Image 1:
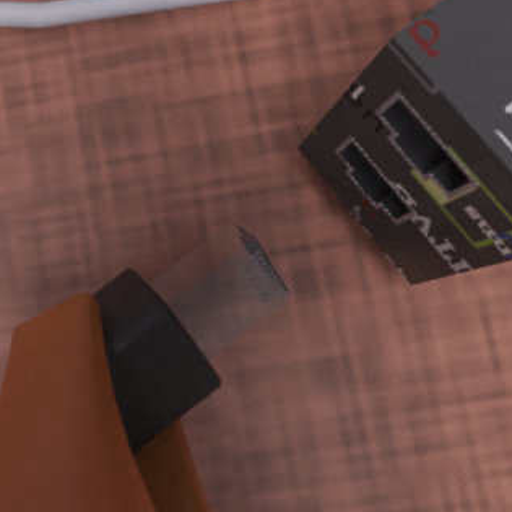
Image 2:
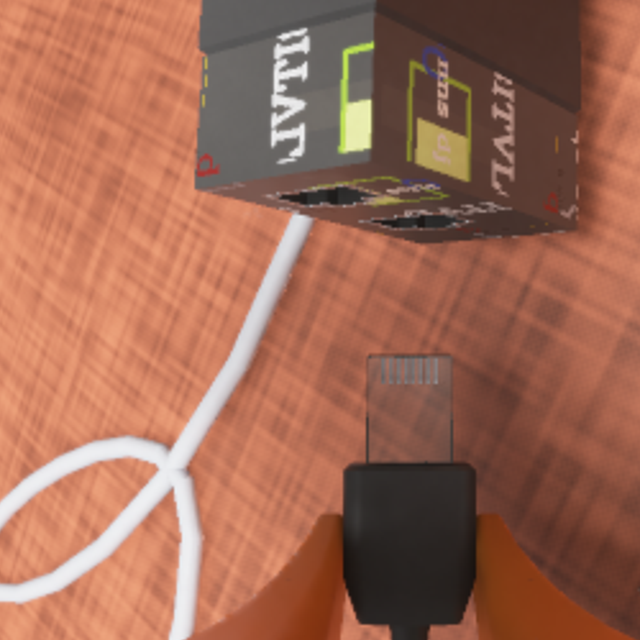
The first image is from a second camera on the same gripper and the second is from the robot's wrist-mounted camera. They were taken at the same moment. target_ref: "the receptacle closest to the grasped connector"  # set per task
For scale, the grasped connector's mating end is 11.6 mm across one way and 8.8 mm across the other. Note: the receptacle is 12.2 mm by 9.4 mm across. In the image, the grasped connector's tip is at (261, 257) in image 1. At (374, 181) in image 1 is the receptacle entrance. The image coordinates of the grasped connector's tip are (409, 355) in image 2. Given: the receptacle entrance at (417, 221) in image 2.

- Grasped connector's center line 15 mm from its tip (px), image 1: (176, 323)
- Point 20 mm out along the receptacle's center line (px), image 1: (258, 267)
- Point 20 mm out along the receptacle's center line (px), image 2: (414, 364)
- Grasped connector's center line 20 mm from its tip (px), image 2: (409, 500)
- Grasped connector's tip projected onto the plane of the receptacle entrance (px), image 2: (412, 221)
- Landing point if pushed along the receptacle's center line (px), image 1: (370, 177)

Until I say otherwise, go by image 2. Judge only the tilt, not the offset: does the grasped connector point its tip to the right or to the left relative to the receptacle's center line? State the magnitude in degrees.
1° left

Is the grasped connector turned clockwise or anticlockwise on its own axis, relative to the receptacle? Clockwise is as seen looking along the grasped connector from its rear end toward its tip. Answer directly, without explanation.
Clockwise

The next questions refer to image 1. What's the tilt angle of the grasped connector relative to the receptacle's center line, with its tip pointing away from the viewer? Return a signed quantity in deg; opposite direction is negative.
-1
